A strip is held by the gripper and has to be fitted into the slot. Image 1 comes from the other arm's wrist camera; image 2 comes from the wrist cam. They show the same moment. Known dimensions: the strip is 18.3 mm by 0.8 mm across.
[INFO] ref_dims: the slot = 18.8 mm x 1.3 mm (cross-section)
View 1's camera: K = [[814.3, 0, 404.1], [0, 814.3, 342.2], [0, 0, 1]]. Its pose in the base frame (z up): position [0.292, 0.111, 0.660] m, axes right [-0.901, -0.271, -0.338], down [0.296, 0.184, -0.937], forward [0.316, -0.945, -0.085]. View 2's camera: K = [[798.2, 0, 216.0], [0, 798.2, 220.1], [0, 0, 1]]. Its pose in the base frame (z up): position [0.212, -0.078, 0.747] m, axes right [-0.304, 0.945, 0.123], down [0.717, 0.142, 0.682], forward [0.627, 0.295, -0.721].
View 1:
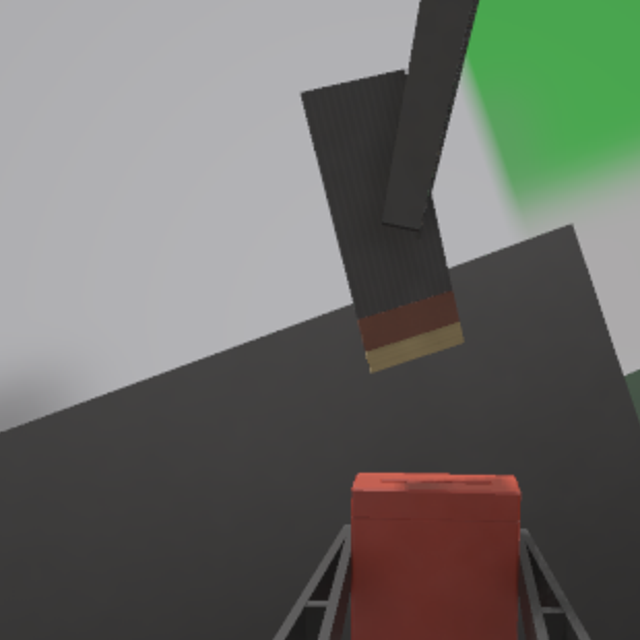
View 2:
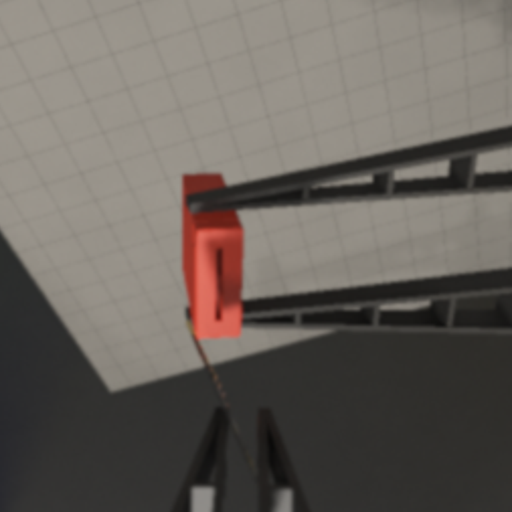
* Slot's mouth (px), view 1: (436,481)
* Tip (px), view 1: (417,357)
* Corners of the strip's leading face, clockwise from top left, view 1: (370,372), (462,341), (464,342), (371,373)
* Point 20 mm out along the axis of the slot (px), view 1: (437,367)
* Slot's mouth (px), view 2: (219,285)
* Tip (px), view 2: (200,348)
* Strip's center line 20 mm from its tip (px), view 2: (231,420)
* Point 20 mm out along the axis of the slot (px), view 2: (231,329)
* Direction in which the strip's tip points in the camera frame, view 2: [-0.31, -0.57, 0.76]
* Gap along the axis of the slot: 21.0 mm
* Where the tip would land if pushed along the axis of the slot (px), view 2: (190,300)
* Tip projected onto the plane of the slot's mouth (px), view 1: (416,471)

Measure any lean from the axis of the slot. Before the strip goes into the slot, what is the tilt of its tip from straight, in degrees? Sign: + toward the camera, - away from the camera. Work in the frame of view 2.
+15°

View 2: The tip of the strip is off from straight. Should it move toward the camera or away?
away

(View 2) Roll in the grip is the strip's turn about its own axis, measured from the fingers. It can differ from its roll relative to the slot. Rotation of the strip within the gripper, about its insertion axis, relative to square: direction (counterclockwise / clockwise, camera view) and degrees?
counterclockwise, 17°

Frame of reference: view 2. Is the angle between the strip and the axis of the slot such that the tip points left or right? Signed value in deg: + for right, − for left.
-8

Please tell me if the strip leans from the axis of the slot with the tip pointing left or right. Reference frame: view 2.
Left

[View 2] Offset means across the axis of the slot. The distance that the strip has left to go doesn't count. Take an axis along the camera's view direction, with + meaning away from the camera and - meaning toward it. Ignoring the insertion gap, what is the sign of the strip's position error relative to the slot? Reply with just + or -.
+

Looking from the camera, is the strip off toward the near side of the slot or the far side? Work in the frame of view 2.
Far side

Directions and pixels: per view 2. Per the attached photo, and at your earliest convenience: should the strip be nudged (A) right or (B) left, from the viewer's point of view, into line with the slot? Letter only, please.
A

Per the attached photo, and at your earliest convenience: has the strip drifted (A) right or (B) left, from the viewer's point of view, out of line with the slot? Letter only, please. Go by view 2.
B

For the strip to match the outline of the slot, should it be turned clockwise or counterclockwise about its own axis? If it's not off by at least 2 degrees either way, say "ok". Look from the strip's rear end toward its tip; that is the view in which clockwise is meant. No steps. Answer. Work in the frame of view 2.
Clockwise

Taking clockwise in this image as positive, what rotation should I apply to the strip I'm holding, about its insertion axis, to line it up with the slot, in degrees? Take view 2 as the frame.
+21°

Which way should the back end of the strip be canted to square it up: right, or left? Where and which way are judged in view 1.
It should be canted right.
